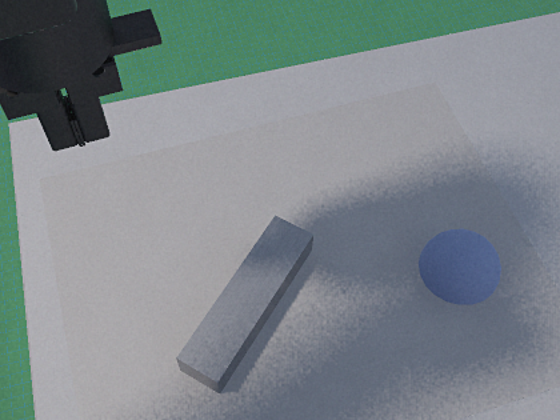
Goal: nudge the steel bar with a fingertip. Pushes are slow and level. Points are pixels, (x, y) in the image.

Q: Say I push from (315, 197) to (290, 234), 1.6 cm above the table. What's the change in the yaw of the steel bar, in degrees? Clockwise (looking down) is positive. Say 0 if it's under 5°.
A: 0
